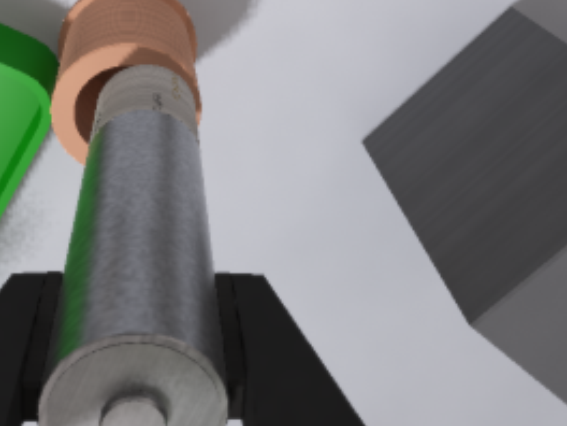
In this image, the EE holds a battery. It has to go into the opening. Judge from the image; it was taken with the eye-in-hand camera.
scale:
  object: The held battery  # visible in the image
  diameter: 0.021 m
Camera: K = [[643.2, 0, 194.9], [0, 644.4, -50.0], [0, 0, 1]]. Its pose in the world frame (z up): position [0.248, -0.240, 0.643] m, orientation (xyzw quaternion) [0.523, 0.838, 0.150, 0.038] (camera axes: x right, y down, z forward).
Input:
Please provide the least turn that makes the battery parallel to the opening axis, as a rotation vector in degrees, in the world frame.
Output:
[-4, 2, 0]
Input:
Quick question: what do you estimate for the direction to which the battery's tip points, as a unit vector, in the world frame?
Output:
[0.04, 0.06, -1.00]
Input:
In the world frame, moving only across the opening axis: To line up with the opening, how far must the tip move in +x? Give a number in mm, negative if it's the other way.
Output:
5
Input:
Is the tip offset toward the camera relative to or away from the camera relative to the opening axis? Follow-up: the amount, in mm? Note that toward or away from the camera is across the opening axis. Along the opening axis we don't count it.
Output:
3 mm toward
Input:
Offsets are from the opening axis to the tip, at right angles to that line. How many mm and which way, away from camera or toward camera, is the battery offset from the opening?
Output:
3 mm toward the camera.
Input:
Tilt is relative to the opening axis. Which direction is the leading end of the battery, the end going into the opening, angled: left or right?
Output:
right
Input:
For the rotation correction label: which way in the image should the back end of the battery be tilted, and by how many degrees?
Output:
Right, 2.2°
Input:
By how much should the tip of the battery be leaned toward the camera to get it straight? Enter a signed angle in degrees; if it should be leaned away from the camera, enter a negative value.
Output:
3.4°
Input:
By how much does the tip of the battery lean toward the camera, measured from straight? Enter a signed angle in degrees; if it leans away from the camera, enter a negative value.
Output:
-3.4°
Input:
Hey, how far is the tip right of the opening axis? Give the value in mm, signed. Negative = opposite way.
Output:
4
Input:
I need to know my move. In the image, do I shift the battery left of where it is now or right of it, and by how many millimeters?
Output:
Left of it, 4 mm
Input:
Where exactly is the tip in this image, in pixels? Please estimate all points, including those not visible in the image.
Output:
(146, 109)
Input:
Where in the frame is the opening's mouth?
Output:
(127, 112)
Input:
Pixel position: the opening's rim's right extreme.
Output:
(179, 111)
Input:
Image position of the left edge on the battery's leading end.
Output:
(97, 110)
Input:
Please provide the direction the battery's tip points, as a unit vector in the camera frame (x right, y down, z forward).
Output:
[-0.05, -0.23, 0.97]
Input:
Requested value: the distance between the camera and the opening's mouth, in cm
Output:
14.7 cm
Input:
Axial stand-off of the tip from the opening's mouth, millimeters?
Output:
4 mm
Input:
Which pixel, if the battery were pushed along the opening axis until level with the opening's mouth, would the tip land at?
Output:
(145, 99)
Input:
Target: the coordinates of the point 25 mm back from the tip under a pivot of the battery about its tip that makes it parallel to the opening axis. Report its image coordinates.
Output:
(149, 183)
